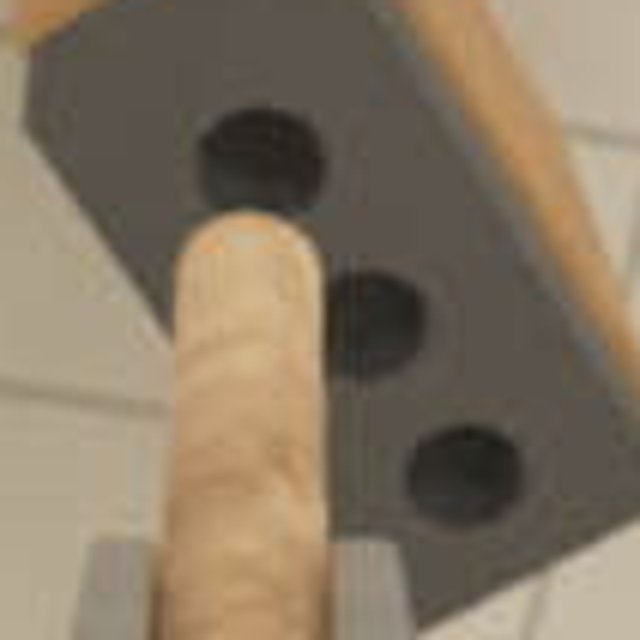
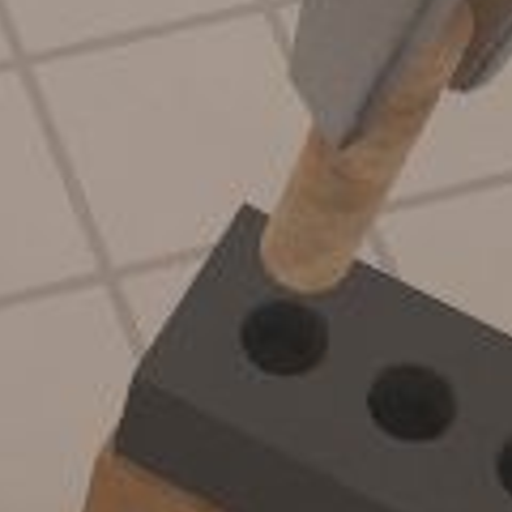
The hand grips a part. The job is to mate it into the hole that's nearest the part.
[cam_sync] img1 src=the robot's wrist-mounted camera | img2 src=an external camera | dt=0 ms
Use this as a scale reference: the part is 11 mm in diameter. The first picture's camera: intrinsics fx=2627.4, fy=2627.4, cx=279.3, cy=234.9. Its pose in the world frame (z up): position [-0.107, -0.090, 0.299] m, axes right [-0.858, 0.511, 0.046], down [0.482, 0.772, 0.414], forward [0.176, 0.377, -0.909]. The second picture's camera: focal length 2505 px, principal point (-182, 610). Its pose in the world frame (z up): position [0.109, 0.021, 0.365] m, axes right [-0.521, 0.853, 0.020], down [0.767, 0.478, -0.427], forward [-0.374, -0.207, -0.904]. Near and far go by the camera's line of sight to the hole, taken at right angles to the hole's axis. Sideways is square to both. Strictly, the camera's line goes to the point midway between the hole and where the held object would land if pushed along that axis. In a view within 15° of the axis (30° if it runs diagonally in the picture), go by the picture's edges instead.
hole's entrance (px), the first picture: (260, 169)
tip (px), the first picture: (248, 275)
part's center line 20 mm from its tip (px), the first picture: (245, 423)
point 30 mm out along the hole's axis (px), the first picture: (275, 325)
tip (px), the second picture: (306, 250)
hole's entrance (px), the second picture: (285, 337)
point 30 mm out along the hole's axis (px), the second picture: (333, 202)
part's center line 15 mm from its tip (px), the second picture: (335, 191)
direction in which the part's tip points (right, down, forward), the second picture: [-0.03, 0.31, 0.95]
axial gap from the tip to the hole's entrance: 21.1 mm
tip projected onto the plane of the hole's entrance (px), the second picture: (273, 342)
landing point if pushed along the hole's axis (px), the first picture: (239, 169)

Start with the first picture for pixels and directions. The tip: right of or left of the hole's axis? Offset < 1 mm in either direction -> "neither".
left

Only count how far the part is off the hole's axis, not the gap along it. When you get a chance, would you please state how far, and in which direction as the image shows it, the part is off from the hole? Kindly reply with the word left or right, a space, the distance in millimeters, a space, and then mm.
left 1.8 mm

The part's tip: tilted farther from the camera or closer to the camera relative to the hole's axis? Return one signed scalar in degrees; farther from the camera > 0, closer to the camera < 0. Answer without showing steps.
-6

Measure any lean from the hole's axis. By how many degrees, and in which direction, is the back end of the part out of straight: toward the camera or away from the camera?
6°, away from the camera

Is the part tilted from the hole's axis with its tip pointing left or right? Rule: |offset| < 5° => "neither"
neither

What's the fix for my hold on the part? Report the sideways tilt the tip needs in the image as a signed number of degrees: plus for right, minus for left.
-3°
